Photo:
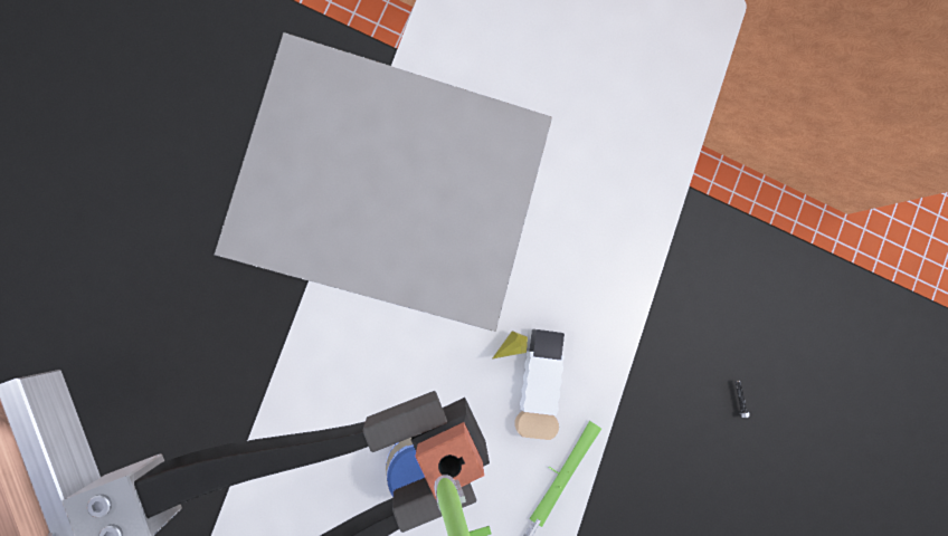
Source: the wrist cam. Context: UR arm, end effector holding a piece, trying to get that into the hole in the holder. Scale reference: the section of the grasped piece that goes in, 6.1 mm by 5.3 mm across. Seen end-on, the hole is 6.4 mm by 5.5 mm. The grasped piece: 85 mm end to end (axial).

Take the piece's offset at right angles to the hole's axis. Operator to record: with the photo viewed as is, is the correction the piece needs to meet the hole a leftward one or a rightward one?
Rightward
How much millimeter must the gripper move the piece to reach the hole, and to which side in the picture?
1.1 mm to the right
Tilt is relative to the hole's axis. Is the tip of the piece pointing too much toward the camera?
No
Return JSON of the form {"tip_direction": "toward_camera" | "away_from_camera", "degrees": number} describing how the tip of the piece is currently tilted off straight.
{"tip_direction": "away_from_camera", "degrees": 2.7}
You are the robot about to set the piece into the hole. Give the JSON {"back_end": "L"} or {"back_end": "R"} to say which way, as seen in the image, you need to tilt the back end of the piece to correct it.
{"back_end": "L"}
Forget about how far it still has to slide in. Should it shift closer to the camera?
Yes
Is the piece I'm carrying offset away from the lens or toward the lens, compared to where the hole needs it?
It's offset away from the lens.
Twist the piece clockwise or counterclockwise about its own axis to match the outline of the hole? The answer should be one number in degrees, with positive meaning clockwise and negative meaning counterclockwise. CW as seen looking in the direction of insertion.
-10.8
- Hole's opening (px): (450, 466)
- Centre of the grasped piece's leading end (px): (444, 485)
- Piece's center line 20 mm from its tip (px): (451, 509)
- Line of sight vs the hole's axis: 15.0°
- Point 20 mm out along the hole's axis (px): (449, 490)
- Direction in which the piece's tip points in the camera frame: [-0.11, 0.05, 0.99]
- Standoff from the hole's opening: 7.3 mm
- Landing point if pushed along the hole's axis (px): (445, 477)
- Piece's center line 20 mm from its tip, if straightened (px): (443, 514)
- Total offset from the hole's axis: 2.9 mm
